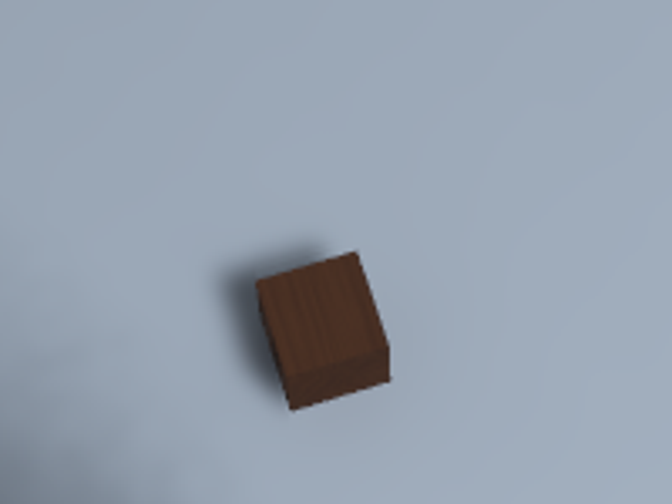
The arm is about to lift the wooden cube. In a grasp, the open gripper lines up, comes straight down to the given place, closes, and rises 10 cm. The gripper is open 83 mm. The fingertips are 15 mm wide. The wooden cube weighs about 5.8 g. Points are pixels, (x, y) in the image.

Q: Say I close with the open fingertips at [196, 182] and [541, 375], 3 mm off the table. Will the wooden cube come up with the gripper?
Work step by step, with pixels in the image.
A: Way in: clear.
The fingers overlap it by 19 mm from their tips.
They meet a corner or a slope.
That's too steep for friction to hold.
Answer: No.
